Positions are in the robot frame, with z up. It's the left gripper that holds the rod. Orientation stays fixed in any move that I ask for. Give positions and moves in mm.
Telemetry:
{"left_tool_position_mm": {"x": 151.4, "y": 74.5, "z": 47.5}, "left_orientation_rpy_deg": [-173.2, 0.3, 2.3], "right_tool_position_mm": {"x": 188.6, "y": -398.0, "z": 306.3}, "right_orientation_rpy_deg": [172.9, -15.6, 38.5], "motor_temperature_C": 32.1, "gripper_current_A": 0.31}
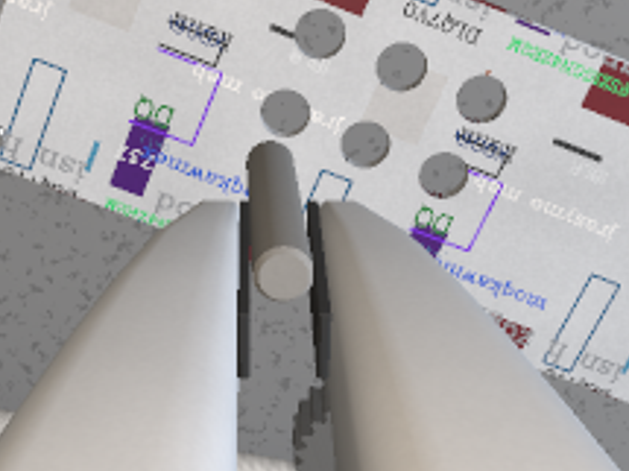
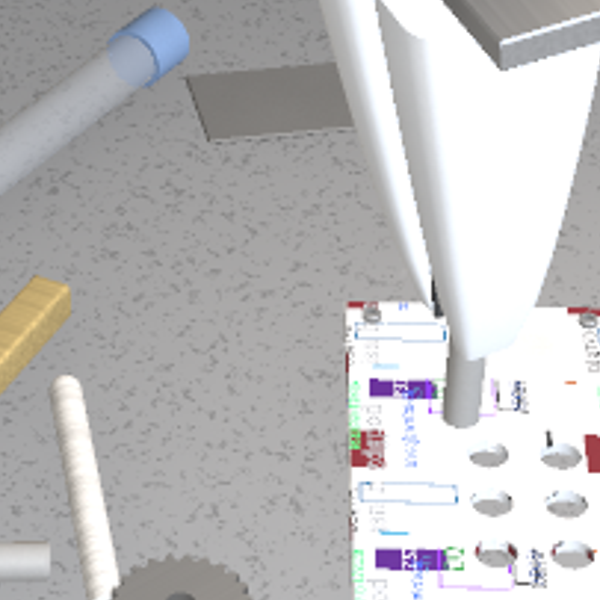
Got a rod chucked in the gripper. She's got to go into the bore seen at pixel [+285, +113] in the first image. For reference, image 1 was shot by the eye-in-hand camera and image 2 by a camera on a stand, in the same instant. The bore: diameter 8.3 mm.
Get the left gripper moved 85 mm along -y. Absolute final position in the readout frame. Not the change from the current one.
{"x": 151.4, "y": -10.5, "z": 47.5}
